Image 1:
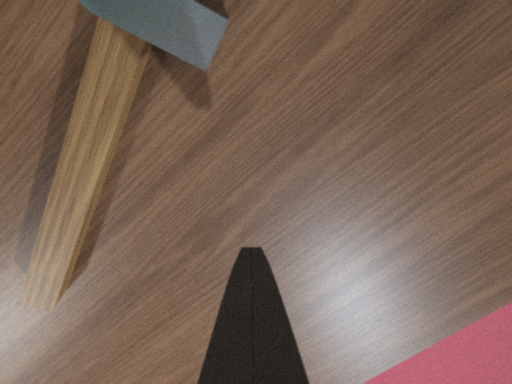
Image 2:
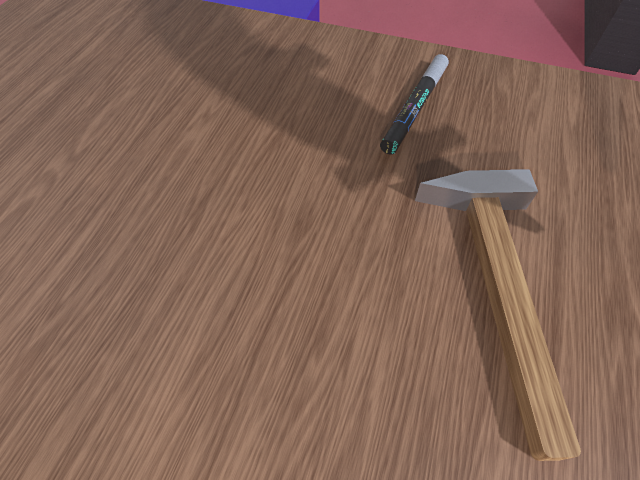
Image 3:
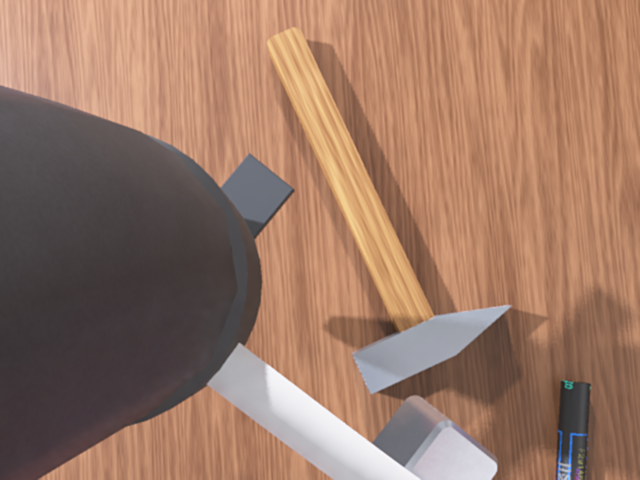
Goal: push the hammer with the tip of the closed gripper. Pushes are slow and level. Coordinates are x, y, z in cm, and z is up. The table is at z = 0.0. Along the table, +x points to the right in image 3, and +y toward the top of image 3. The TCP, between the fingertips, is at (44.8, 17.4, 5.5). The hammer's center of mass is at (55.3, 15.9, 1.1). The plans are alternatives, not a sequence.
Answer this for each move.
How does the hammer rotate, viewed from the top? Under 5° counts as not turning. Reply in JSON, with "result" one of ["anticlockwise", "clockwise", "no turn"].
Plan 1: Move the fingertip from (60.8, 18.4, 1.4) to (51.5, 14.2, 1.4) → {"result": "anticlockwise"}
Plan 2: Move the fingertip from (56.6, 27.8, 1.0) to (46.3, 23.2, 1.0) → {"result": "anticlockwise"}
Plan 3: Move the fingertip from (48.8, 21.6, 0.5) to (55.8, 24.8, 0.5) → {"result": "clockwise"}
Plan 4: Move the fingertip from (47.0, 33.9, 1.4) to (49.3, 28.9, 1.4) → {"result": "no turn"}
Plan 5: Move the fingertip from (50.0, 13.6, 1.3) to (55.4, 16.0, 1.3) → {"result": "no turn"}
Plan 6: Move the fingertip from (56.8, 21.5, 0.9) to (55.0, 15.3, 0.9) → {"result": "anticlockwise"}
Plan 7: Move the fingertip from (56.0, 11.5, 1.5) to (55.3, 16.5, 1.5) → {"result": "no turn"}
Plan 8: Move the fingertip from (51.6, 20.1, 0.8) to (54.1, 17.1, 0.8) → {"result": "clockwise"}
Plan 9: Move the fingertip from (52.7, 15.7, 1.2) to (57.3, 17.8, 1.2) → {"result": "clockwise"}
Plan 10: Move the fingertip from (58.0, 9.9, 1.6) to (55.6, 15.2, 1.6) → {"result": "no turn"}
